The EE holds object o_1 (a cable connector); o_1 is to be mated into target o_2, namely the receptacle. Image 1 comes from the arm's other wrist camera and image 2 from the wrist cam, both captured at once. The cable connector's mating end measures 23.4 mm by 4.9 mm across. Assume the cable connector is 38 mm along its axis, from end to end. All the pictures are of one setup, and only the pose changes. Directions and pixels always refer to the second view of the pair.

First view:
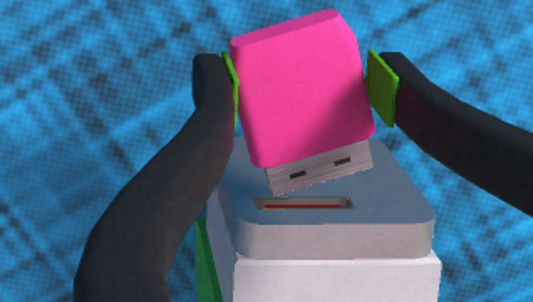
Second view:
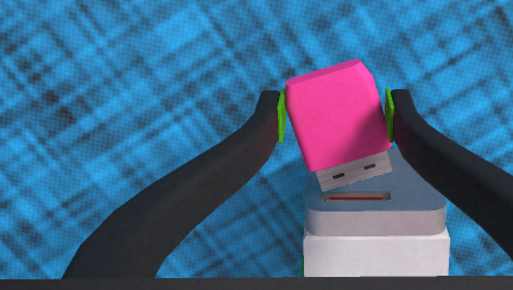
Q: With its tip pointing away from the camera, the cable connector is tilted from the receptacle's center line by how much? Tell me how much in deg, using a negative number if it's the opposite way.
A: 2

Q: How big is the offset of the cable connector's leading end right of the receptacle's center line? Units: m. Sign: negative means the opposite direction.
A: 0.000

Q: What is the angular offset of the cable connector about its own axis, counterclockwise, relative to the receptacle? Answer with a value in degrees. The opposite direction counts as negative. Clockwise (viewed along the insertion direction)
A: 3
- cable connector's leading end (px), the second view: (356, 178)

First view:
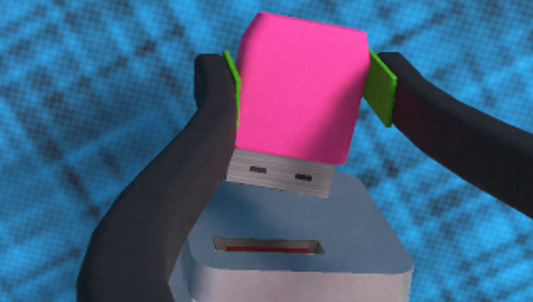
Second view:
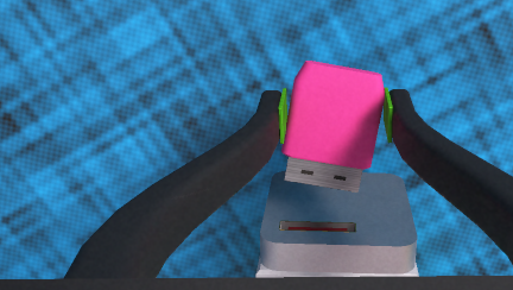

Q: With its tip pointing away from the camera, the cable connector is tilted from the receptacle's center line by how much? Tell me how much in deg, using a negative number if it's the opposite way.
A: -8

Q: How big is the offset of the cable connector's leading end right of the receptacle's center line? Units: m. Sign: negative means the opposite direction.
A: 0.001

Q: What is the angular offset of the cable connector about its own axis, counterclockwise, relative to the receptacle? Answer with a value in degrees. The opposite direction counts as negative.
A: 2
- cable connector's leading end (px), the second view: (321, 184)
